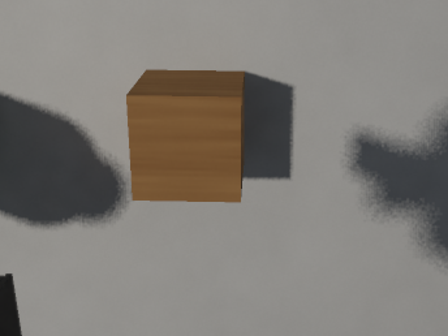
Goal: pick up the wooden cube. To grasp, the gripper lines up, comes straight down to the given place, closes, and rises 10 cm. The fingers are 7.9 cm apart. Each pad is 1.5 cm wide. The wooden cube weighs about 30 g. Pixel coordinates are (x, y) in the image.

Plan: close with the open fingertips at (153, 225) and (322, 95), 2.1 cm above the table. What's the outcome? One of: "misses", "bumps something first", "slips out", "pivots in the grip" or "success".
slips out
